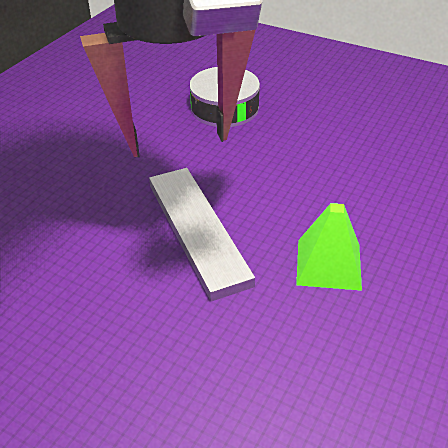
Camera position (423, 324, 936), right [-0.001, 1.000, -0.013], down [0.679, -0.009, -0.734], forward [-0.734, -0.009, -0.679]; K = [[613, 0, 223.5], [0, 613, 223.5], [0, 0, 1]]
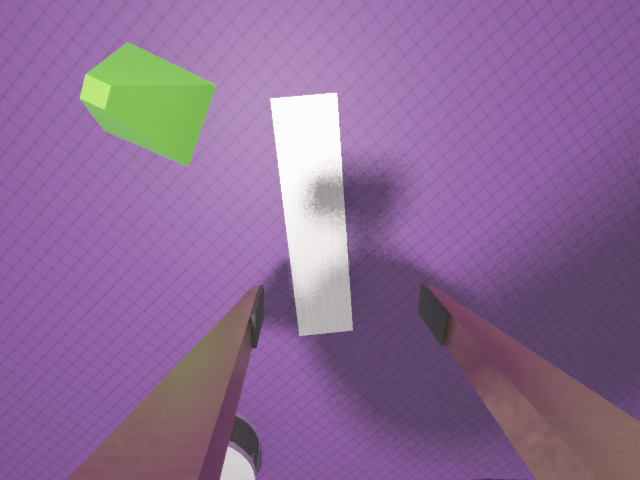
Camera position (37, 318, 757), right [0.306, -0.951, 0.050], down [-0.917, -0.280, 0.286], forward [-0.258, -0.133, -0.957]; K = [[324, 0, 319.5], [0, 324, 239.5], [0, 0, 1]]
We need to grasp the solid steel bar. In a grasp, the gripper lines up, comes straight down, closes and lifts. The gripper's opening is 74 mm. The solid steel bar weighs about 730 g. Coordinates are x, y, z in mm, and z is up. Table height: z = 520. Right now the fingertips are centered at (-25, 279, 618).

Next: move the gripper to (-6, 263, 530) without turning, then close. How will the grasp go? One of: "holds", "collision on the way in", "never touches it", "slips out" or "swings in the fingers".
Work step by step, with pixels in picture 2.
Open fingertips: (307, 227) and (408, 227)
Their height above the table: 10 mm
Way in: a finger hits the solid steel bar at (305, 237).
Answer: collision on the way in

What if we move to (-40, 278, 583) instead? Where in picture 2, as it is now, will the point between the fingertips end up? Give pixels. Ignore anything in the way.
(329, 295)

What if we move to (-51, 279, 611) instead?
(324, 337)
